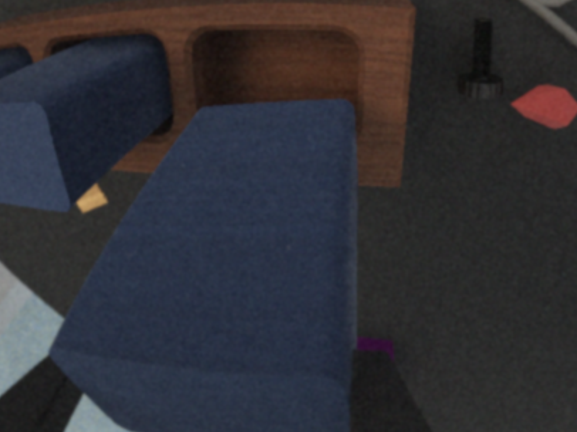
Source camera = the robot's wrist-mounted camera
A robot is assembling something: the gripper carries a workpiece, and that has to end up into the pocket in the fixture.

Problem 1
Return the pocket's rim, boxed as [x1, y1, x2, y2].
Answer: [187, 32, 360, 147]
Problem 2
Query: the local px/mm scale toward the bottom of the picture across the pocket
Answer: 3.1
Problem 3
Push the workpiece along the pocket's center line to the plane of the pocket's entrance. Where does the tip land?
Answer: (286, 129)
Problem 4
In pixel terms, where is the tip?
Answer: (277, 147)
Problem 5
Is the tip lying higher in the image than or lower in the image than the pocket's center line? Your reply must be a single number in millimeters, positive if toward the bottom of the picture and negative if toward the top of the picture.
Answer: 13.7
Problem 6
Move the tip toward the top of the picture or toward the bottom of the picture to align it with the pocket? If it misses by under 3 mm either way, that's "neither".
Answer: Up
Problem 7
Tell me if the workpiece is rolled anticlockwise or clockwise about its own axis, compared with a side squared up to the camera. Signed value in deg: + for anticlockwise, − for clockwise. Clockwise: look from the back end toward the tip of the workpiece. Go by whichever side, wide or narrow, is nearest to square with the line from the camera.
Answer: 25
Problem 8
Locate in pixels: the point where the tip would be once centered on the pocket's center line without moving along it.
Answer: (258, 103)
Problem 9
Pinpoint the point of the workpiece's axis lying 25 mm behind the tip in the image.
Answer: (260, 199)
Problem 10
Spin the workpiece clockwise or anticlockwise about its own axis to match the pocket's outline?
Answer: Clockwise
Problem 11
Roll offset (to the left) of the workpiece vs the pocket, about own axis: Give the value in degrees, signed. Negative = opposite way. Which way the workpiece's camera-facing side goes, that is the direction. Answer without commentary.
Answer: 4
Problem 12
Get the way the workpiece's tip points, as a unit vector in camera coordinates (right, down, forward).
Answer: [-0.04, -0.55, 0.84]
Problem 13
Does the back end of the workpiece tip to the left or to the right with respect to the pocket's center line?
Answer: Right
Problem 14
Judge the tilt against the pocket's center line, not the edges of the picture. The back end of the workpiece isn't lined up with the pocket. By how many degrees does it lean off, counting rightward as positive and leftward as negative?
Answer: +2°
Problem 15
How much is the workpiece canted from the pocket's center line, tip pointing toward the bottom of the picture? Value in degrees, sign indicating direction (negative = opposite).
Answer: -5
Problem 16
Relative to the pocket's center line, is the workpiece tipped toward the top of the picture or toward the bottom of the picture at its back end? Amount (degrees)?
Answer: 5° down
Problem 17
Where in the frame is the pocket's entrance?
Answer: (270, 89)
